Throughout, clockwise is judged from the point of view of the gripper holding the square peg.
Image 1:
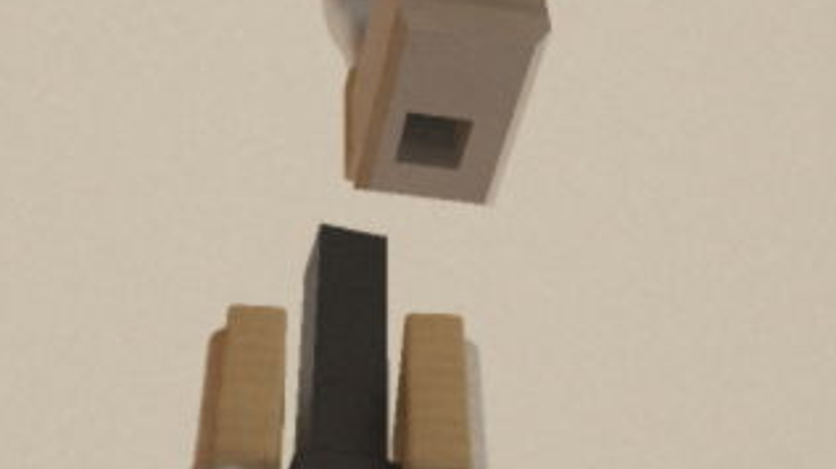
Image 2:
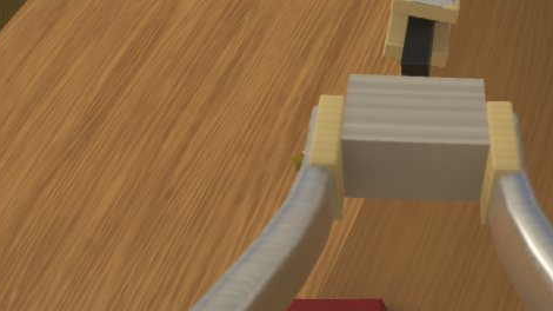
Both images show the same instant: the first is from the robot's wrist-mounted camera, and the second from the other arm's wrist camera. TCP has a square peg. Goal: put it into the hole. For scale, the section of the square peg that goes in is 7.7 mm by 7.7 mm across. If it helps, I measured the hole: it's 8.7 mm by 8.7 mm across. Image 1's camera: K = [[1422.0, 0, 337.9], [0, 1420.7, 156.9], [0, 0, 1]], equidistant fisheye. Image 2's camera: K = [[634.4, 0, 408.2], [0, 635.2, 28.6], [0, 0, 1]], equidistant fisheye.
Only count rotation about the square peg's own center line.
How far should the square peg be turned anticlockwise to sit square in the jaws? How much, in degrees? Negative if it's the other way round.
+11.6
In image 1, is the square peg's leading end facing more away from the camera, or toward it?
away
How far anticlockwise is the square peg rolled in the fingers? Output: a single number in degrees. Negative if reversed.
-11.6
